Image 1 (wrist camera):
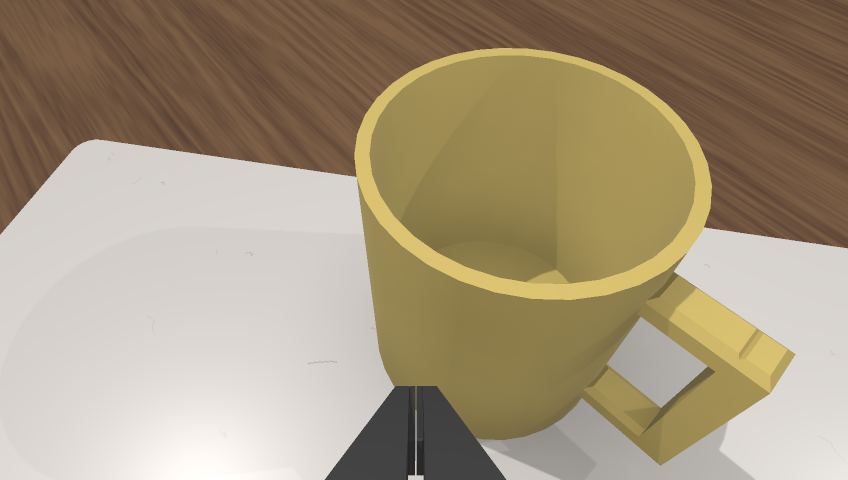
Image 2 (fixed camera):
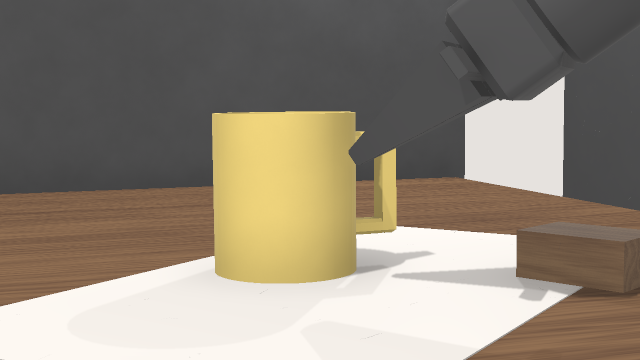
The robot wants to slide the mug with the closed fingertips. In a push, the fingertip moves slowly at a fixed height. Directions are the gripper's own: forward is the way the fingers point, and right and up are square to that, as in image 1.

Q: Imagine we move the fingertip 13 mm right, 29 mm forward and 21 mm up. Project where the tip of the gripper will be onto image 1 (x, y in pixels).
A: (469, 260)

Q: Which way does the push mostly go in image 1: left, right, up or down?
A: up

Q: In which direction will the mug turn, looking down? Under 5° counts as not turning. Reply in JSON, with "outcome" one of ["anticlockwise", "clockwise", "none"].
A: {"outcome": "clockwise"}

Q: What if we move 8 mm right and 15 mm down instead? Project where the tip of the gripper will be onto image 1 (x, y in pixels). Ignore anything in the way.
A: (450, 459)
